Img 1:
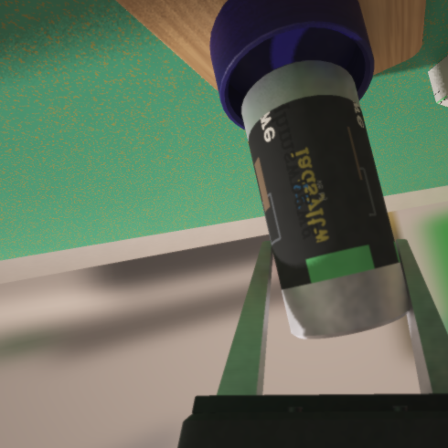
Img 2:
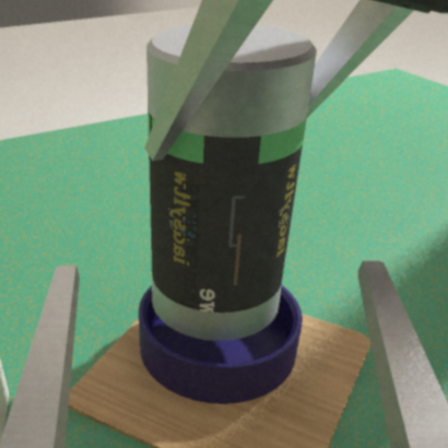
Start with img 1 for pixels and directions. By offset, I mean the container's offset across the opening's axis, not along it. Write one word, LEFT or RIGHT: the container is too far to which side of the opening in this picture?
LEFT

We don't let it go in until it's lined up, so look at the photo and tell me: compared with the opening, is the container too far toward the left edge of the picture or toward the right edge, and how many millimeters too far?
Toward the left edge, 1 mm

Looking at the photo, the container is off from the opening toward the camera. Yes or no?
No
